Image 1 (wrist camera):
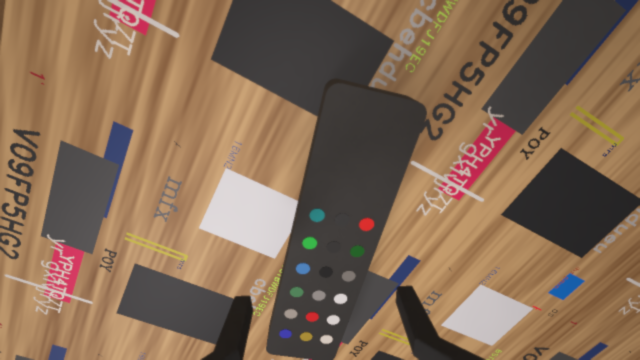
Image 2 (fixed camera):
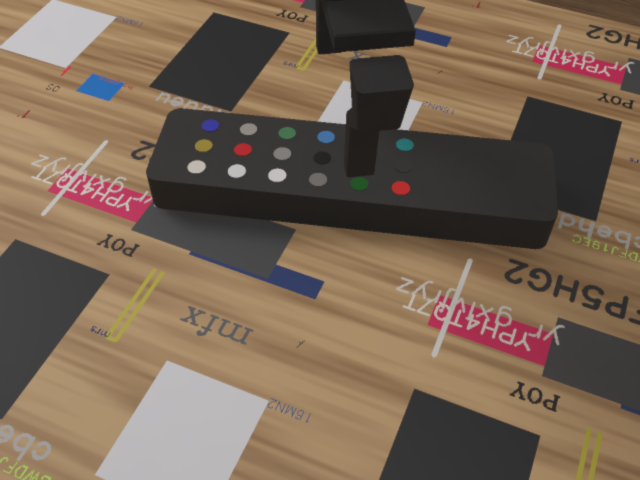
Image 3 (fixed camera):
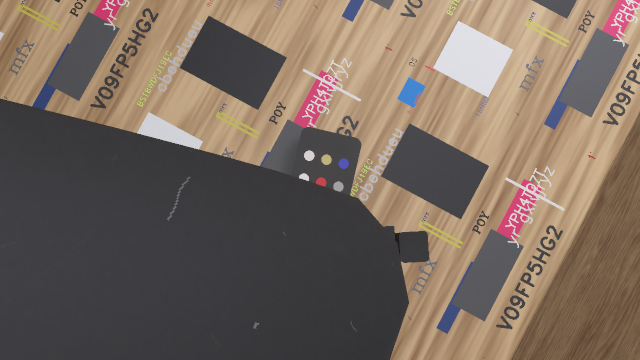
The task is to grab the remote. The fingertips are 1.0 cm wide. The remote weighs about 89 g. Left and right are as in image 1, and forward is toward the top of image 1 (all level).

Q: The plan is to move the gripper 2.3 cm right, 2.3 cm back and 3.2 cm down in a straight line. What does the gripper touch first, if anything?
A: The remote
